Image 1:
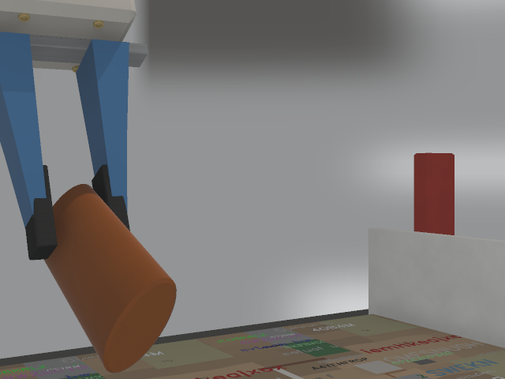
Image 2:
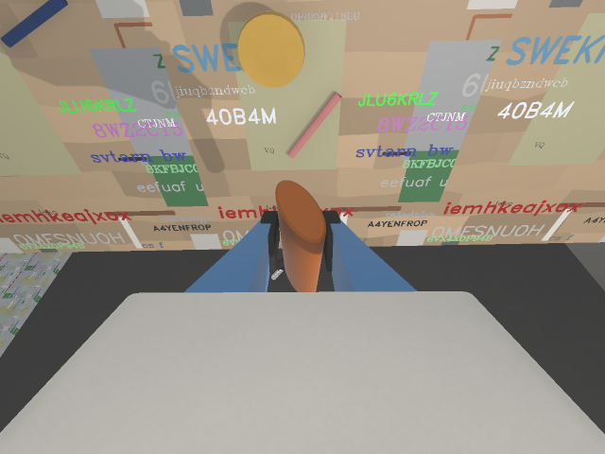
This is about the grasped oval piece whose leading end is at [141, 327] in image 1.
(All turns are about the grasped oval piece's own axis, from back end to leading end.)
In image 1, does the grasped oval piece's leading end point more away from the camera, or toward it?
Toward
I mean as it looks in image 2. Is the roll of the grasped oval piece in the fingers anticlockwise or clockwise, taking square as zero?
Anticlockwise
